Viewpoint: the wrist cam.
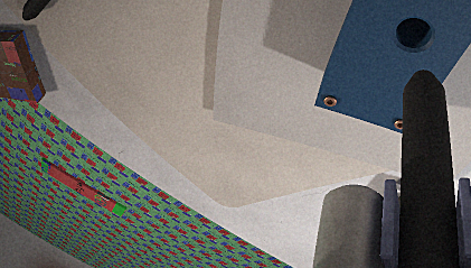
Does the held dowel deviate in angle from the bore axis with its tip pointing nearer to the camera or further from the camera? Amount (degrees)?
0°
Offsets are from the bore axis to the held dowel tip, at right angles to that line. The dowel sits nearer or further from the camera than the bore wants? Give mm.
Further, 2.6 mm.
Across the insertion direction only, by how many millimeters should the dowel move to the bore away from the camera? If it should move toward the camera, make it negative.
-2.6 mm
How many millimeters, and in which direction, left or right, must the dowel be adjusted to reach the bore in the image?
2.5 mm, left
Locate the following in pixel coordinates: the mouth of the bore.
(413, 34)
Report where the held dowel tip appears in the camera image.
(423, 79)
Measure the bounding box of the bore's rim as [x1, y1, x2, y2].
[395, 19, 431, 49]
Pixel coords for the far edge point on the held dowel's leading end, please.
(423, 88)
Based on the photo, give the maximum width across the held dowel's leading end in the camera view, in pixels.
23
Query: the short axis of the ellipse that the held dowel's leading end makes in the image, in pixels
18
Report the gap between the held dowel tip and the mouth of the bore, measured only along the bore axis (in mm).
23.4
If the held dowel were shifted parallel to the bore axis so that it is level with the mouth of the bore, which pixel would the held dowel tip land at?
(421, 41)
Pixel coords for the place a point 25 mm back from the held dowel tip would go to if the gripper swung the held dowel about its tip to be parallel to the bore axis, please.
(425, 138)
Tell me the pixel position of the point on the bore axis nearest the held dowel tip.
(414, 72)
